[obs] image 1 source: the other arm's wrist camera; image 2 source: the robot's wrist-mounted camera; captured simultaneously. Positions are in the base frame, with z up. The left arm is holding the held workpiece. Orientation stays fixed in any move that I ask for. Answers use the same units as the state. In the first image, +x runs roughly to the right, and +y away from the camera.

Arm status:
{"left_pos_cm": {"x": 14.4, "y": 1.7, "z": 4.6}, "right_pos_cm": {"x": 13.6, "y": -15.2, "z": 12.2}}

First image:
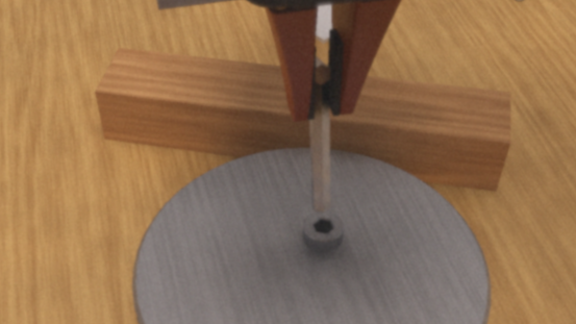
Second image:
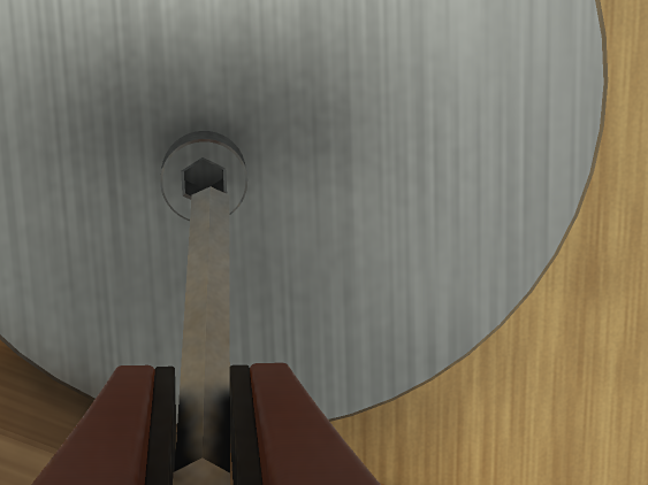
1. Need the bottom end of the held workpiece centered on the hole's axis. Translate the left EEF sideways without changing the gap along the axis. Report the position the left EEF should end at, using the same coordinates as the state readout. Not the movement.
{"x": 14.5, "y": 1.6, "z": 4.6}
